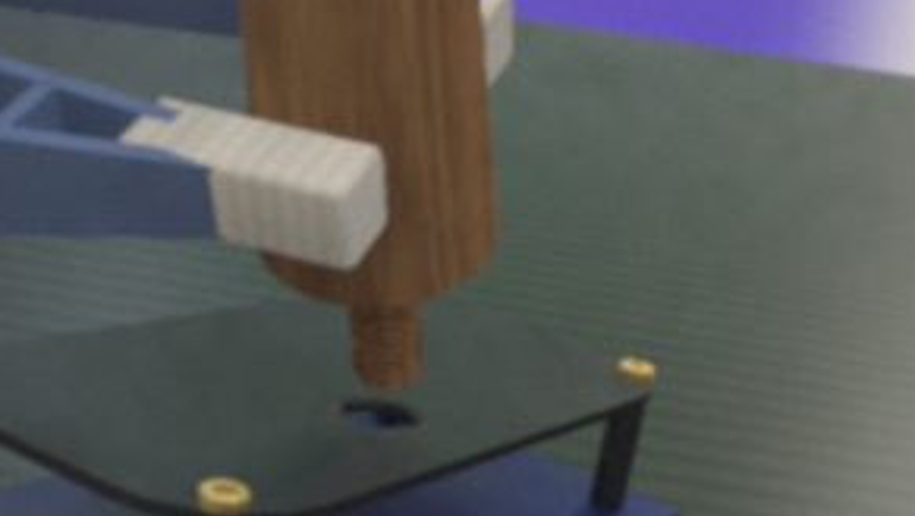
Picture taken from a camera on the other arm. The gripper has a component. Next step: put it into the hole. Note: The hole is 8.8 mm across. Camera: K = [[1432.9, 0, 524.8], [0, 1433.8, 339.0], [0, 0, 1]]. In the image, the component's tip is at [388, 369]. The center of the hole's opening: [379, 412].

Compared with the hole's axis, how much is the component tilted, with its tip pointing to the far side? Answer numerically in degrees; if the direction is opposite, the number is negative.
27
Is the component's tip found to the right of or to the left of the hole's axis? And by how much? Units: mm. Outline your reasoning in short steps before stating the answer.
Tip at [388, 369], hole at [379, 412]
Gap along the axis ≈ 5.4 mm
Pushed straight in, it lands at [380, 413]
Its miss has a component of 1.7 px right
Scale that way ≈ 8.84 px/mm
Offset = 1.7 / 8.84 = 0.2 mm
So: right, 0.2 mm
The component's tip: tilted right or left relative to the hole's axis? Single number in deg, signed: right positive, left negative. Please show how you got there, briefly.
Tip at [388, 369]
30 mm back along its center line: [372, 146]
If it were straight, that would be at [436, 105]
The difference has a component of 53.6 px left
At about 9.77 px/mm, that's 53.6 / 9.77 = 5.5 mm
Its back end leans asin(5.5 / 30) = 11° that way, so its tip points right
So: 11
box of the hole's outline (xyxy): [341, 399, 417, 426]
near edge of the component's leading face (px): [387, 392]
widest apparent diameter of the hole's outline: 77 px
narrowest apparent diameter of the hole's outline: 24 px
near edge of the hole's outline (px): [376, 424]
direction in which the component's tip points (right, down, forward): [-0.01, 0.74, 0.67]
